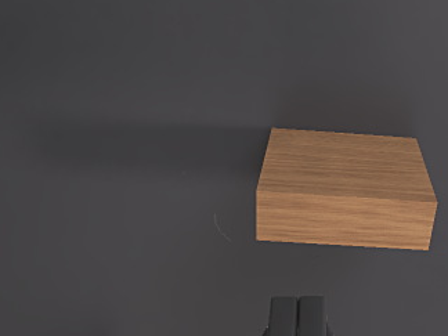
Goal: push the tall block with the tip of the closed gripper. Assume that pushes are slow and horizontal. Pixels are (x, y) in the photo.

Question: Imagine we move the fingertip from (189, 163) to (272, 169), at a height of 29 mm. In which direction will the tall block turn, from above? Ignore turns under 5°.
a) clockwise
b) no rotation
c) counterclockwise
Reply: b
